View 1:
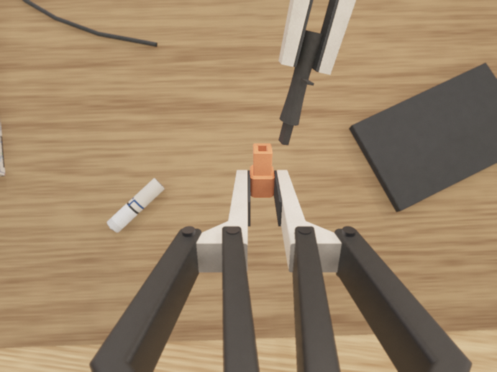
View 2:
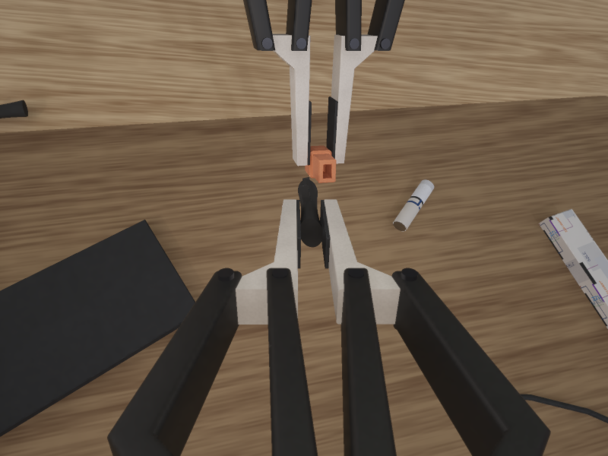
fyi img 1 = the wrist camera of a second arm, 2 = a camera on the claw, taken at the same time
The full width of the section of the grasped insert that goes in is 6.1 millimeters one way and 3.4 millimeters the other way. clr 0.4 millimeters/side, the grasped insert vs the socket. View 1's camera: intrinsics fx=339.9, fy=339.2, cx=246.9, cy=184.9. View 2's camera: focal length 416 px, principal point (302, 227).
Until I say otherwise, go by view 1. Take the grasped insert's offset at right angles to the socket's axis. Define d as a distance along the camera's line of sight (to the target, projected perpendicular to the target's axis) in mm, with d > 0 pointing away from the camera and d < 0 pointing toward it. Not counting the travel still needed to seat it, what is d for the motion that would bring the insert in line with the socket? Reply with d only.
-6
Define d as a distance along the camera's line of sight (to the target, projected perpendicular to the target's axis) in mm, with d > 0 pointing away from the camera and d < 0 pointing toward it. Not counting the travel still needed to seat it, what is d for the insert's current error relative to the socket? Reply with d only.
6
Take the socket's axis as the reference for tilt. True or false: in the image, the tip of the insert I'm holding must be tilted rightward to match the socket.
True
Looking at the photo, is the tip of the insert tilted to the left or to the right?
To the left.
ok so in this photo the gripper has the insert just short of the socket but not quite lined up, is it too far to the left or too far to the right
too far to the right
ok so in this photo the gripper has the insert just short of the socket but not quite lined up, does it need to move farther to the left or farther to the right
farther to the left
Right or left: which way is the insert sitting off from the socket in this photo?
right
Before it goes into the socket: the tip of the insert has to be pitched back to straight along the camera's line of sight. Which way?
Away from the lens
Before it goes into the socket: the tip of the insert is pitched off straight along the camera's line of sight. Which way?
Toward the lens
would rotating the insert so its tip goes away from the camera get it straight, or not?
yes
